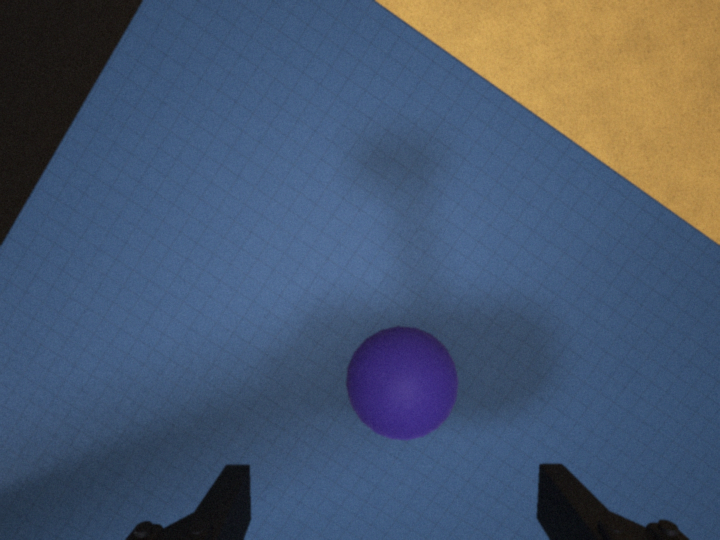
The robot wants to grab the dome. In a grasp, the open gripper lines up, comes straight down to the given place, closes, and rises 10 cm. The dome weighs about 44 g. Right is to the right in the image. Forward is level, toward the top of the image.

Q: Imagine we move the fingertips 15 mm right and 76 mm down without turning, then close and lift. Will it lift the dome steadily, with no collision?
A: No
